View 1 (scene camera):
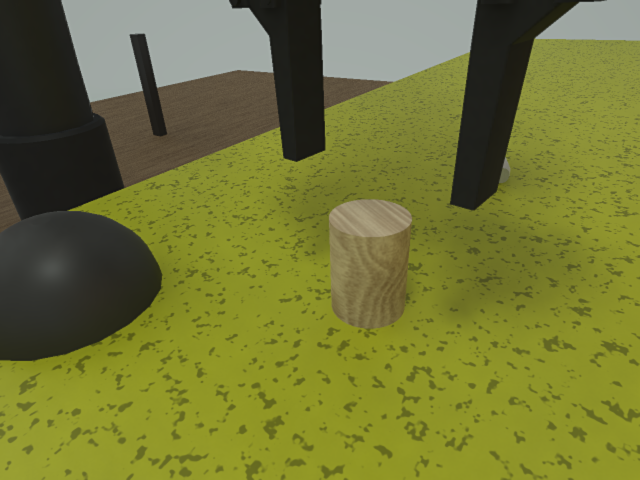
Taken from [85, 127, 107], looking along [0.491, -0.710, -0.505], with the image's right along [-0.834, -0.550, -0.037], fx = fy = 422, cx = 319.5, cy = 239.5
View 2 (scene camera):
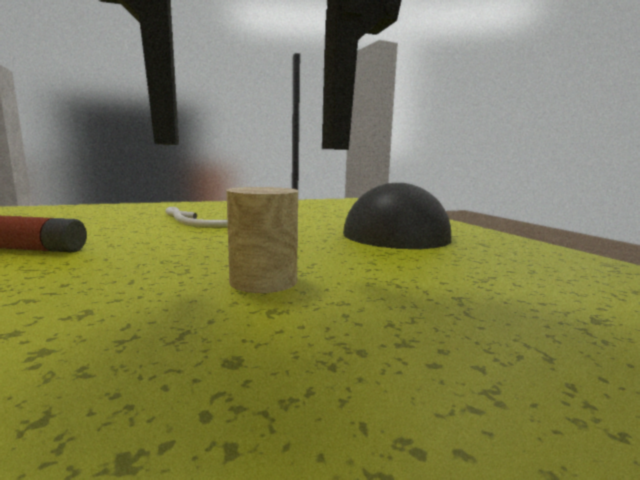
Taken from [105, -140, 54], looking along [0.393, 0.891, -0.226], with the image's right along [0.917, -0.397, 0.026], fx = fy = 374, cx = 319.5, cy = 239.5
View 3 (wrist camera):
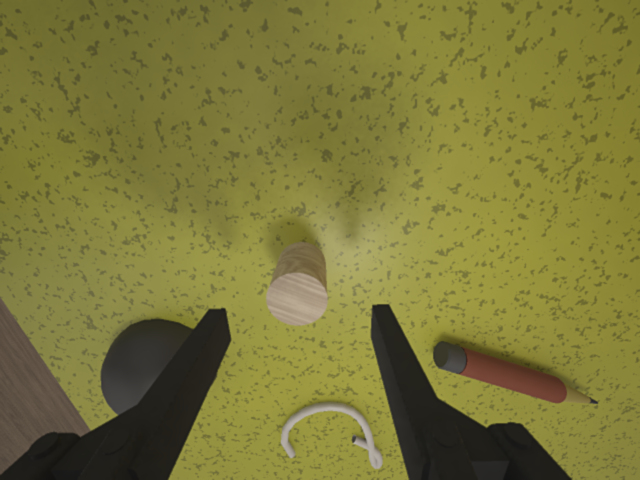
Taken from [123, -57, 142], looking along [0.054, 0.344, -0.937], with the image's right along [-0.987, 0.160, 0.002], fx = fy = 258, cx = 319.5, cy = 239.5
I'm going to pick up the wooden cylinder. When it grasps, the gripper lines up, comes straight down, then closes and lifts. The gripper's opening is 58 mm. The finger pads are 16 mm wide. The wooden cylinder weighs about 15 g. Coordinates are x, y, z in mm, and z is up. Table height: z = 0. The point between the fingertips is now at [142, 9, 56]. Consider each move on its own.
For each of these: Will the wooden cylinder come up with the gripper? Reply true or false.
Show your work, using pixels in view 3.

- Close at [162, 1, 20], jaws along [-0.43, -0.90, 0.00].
Open fingertips: [253, 316] and [276, 221]
Their height above the table: 20 mm
Way in: clear.
The fingers overlap it by 18 mm from their tips.
They only catch its edge, so the first finger pushes it aside.
Answer: false

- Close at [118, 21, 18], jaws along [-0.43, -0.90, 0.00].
Open fingertips: [336, 331] and [370, 243]
Their height above the table: 18 mm
Way in: clear.
Between the pads: nothing. They close 7 mm to the side of it.
Answer: false

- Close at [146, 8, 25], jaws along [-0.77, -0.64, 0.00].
Open fingertips: [262, 318] and [334, 244]
Their height above the table: 25 mm
Way in: clear.
The fingers overlap it by 14 mm from their tips.
Width at the pads: 28 mm
Once gripped, the pads press on it head-on.
Weight: about 15 g
Center of mass: [299, 279], 2 mm horizontally from the middle of where it's gripped
The pads can hold that.
Answer: true

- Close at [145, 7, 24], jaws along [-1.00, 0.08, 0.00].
Open fingertips: [242, 284] and [353, 276]
Their height above the table: 24 mm
Way in: clear.
The fingers overlap it by 15 mm from their tips.
Width at the pads: 28 mm
Once gripped, the pads press on it head-on.
Weight: about 15 g
Center of mass: [299, 279], 2 mm horizontally from the middle of where it's gripped
The pads can hold that.
Answer: true

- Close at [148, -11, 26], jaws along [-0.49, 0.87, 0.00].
Open fingertips: [244, 207] and [322, 292]
Their height above the table: 26 mm
Way in: a finger hits the wooden cylinder at [315, 320].
Answer: false

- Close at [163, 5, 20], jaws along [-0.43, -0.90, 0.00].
Open fingertips: [254, 321] and [277, 229]
Their height above the table: 20 mm
Way in: clear.
The fingers overlap it by 18 mm from their tips.
They only catch its edge, so the first finger pushes it aside.
Answer: false
